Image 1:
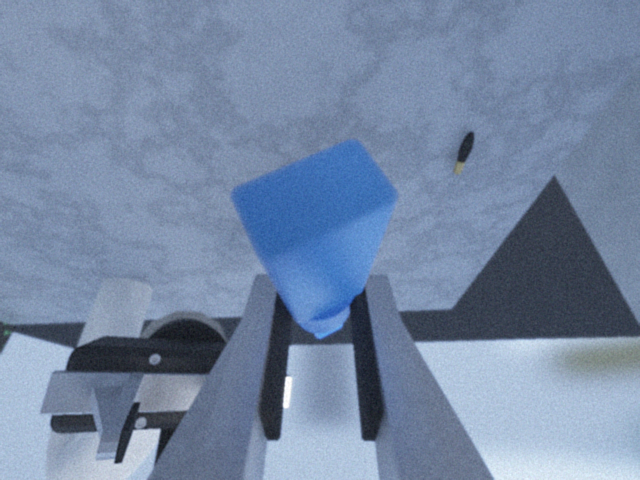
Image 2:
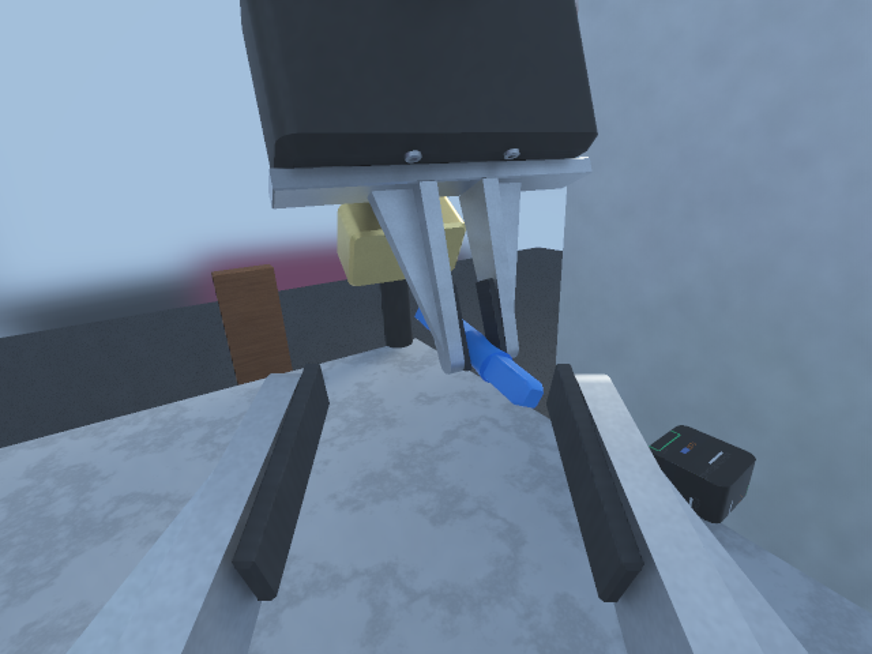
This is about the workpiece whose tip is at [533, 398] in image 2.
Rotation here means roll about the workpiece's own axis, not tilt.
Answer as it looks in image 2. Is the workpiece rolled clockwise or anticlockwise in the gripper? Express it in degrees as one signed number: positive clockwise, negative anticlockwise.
27
